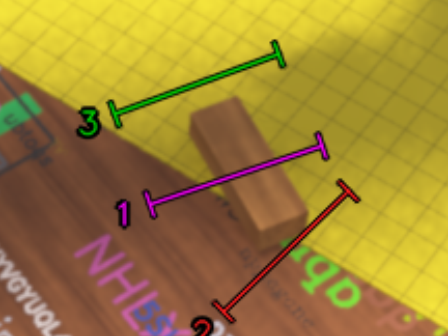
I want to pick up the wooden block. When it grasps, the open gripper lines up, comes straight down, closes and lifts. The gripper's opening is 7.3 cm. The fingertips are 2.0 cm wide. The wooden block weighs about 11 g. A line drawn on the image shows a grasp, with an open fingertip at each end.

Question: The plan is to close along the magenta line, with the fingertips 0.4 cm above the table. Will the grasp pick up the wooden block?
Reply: Yes.
